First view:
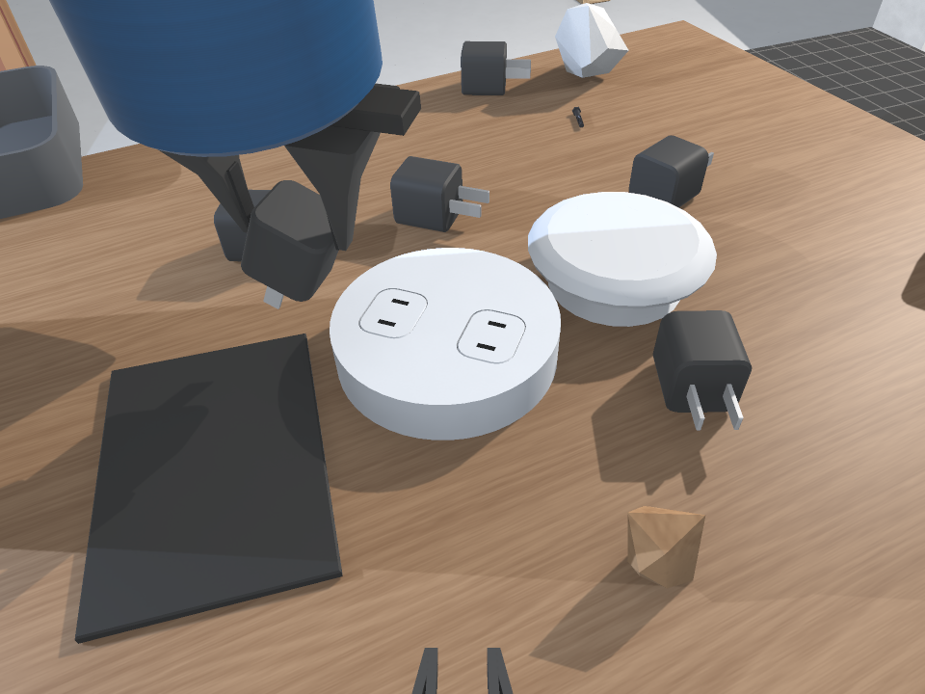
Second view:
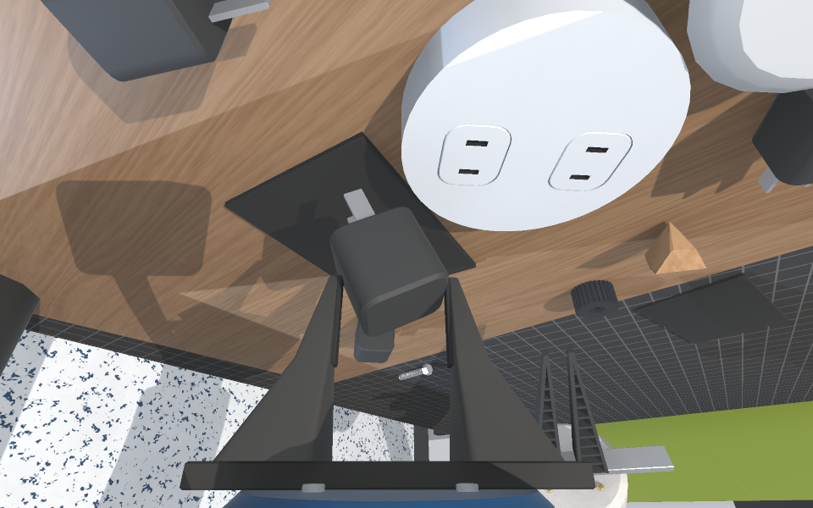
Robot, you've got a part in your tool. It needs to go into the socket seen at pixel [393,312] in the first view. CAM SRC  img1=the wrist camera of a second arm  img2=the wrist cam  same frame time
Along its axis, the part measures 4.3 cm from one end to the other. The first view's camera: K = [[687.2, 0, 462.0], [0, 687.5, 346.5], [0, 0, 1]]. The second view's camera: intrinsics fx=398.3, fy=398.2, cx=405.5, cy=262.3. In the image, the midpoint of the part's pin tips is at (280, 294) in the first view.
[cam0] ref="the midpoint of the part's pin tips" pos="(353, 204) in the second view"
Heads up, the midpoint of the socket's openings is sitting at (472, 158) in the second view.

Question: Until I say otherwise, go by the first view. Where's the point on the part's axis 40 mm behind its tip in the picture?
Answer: (300, 220)

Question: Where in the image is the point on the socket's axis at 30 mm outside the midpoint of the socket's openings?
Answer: (385, 249)

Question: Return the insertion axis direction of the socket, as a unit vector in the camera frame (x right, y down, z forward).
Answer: [0.02, 0.71, 0.70]

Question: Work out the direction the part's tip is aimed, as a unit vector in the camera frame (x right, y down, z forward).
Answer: [-0.37, 0.56, 0.74]

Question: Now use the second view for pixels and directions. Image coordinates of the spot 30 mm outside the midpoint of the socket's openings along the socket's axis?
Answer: (482, 230)

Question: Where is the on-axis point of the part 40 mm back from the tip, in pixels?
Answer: (402, 300)

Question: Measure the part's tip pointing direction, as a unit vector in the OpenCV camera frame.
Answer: [-0.42, -0.78, 0.46]

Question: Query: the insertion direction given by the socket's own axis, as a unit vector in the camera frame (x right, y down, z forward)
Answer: [-0.01, -0.85, 0.52]

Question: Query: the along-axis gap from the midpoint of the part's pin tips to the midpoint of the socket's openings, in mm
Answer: 10.2 mm

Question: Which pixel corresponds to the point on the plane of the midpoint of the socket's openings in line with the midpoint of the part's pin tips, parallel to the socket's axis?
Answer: (355, 182)

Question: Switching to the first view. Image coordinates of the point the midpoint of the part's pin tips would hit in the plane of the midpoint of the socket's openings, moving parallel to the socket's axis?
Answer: (285, 314)

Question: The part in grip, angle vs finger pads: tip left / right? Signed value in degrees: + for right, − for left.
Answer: -25

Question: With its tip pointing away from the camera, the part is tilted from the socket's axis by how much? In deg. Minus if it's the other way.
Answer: 14

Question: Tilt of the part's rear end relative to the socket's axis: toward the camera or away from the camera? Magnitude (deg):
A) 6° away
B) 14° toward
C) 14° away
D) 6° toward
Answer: B

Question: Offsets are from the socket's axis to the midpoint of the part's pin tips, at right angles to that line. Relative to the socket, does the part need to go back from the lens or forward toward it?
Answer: Forward toward the lens, 10.8 mm.

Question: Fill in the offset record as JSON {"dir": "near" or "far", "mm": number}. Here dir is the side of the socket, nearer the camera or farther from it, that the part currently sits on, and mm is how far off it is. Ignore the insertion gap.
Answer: {"dir": "far", "mm": 10.8}

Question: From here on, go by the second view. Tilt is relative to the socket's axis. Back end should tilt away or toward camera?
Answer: toward

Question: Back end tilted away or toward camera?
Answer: away
